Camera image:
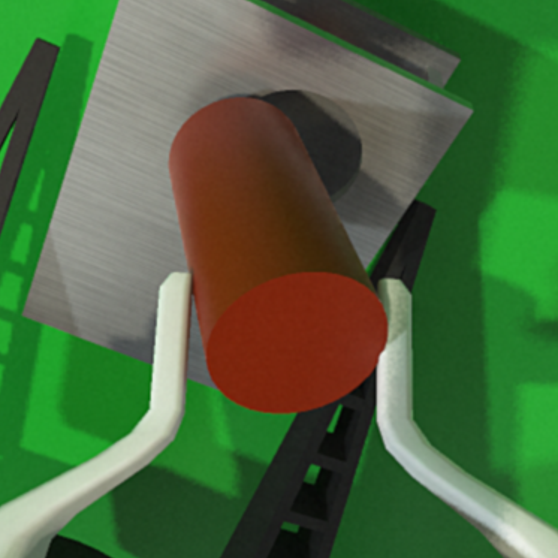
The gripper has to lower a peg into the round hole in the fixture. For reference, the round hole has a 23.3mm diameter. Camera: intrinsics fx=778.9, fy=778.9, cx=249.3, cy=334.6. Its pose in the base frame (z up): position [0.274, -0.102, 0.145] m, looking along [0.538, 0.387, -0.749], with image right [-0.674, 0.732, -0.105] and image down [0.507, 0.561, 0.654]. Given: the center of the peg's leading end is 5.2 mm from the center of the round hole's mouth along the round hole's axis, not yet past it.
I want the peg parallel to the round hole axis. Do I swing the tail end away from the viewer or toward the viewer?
Away
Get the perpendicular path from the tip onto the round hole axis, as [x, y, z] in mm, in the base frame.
[-5.7, 7.5, 0.0]
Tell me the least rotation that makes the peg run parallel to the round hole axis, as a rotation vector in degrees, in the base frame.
[11, 11, 0]
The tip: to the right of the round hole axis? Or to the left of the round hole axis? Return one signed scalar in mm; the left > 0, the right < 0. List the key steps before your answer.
Tip at [235, 162], round hole at [293, 154]
Gap along the axis ≈ 5.2 mm
Pushed straight in, it lands at [239, 147]
Its miss has a component of 54.7 px to the left
Scale that way ≈ 5.84 px/mm
Offset = 54.7 / 5.84 = 9.4 mm
=> 9.4
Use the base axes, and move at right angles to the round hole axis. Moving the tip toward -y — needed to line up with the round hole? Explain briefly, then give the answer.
Move to the right ≈ 9.4 mm, along [-0.56, 0.83, 0.00]
Move away from the viewer ≈ -0.5 mm, along [0.83, 0.56, 0.00]
y: 9.4 × 0.83 + -0.5 × 0.56 = 7.5 mm
=> No
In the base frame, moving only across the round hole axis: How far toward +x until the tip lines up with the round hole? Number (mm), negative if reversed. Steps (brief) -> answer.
Move to the right ≈ 9.4 mm, along [-0.56, 0.83, 0.00]
Move away from the viewer ≈ -0.5 mm, along [0.83, 0.56, 0.00]
x: 9.4 × -0.56 + -0.5 × 0.83 = -5.7 mm
=> -5.7
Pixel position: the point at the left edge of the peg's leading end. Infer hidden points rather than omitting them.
[168, 157]
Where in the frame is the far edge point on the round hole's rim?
[281, 211]
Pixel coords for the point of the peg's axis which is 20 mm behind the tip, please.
[257, 226]
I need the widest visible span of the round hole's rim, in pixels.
136
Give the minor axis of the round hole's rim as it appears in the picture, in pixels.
123
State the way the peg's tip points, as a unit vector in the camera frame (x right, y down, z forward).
[-0.17, -0.64, 0.75]
